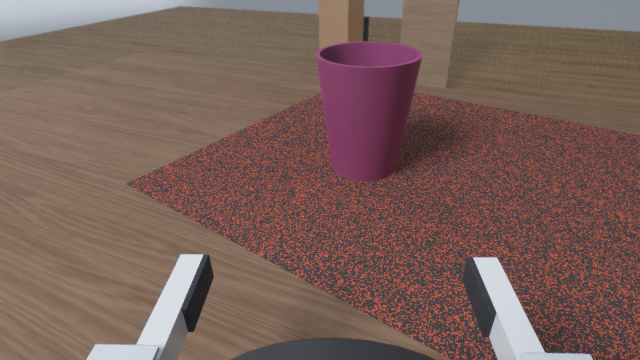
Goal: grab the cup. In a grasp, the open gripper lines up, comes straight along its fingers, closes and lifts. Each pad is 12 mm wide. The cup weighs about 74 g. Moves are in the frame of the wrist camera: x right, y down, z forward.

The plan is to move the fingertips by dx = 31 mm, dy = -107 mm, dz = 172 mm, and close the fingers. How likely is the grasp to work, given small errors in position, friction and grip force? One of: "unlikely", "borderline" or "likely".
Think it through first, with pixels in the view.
Open fingertips: (307, 89) and (425, 88)
Their height above the table: 68 mm
Way in: clear.
The fingers overlap it by 42 mm from their tips.
Width at the pads: 75 mm
Once gripped, the pads press on it about 5° from head-on.
Weight: about 74 g
Center of mass: (365, 116)
The pads can hold that.
Answer: likely

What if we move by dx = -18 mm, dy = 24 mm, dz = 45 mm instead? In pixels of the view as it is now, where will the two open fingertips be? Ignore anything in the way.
(201, 294) and (395, 296)

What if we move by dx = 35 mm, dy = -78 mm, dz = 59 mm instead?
(307, 94) and (490, 93)
